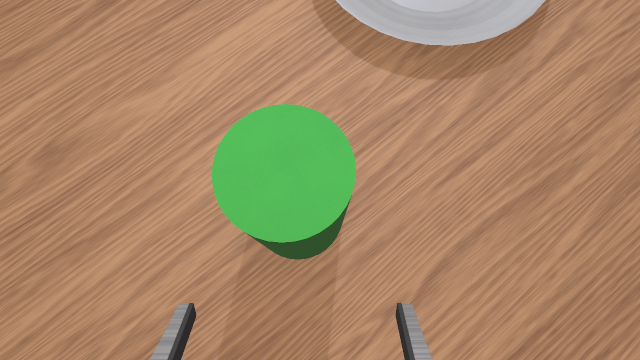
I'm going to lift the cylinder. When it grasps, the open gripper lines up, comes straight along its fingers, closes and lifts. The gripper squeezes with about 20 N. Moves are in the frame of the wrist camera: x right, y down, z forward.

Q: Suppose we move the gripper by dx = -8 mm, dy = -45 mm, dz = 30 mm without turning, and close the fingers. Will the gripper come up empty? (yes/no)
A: no

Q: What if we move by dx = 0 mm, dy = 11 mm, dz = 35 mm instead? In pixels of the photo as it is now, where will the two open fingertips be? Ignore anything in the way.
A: (219, 305) and (381, 305)

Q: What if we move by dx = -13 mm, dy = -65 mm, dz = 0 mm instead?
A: (161, 138) and (361, 138)

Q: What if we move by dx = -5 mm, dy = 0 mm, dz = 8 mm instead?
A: (189, 302) and (380, 302)

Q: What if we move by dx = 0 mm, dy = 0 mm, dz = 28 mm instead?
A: (215, 288) and (384, 287)
